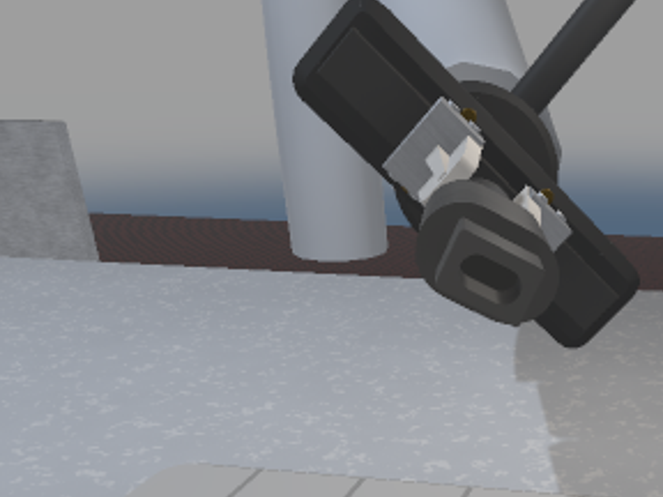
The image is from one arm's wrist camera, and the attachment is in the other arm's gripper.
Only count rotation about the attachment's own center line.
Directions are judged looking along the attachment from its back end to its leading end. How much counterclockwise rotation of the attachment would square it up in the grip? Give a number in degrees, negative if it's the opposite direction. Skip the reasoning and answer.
17
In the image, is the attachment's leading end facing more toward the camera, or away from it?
Toward
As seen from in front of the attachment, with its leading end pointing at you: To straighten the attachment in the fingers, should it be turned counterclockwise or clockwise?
Clockwise
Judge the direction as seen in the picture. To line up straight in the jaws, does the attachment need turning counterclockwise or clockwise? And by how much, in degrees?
Clockwise, 17°
